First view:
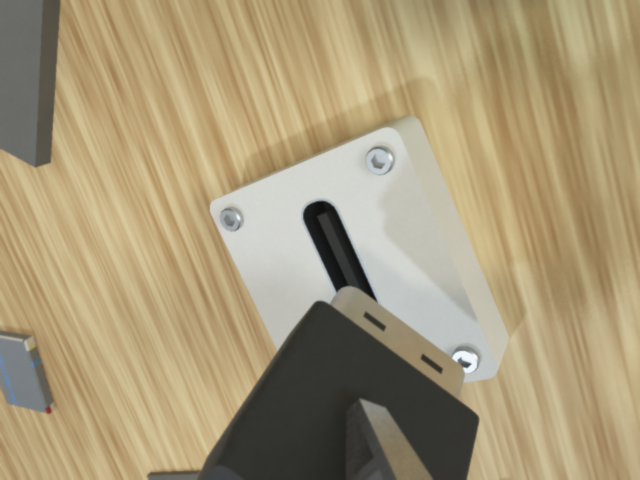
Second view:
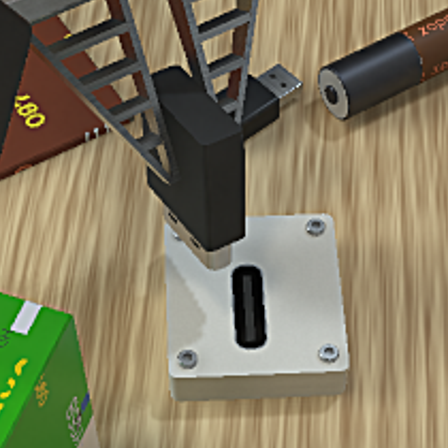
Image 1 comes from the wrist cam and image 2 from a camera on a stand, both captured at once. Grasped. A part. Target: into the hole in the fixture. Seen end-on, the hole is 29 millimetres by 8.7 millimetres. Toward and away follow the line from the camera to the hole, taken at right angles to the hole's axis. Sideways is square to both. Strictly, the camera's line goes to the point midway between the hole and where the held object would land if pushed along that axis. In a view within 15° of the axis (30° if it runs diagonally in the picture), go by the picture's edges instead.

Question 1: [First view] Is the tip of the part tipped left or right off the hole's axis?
Left
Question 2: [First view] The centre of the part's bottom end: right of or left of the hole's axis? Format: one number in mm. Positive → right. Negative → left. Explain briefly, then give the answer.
Tip at [398, 337], hole at [341, 263]
Gap along the axis ≈ 15.5 mm
Pushed straight in, it lands at [422, 301]
Its miss has a component of 86.5 px right
Scale that way ≈ 4.78 px/mm
Offset = 86.5 / 4.78 = 18.1 mm
Answer: +18.1
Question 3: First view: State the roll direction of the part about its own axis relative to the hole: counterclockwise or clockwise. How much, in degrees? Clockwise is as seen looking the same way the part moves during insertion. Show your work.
Across its tip, its midline runs from [337, 292] to [459, 383]
Matched to the hole, that would run from [364, 275] to [430, 395]
So it's rolled about 29° counterclockwise
Answer: 29° counterclockwise
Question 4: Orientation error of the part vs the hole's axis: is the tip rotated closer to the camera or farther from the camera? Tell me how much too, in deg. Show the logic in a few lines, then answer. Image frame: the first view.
If it were straight, the part would be seen about 36° from end-on
It's seen about 41° from end-on
Its rear end leans 41 - 36 = 5° farther from the camera, so its tip points closer to the camera
Answer: 5° closer
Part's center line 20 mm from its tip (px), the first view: [365, 413]
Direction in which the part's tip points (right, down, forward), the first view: [0.36, -0.48, 0.80]
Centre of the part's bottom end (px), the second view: [197, 238]
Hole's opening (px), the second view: [248, 306]
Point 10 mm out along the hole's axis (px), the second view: [249, 285]
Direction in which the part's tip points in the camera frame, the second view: [0.01, 0.60, 0.80]
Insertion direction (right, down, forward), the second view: [0.00, 0.48, 0.88]
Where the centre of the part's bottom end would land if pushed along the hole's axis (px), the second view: [198, 271]
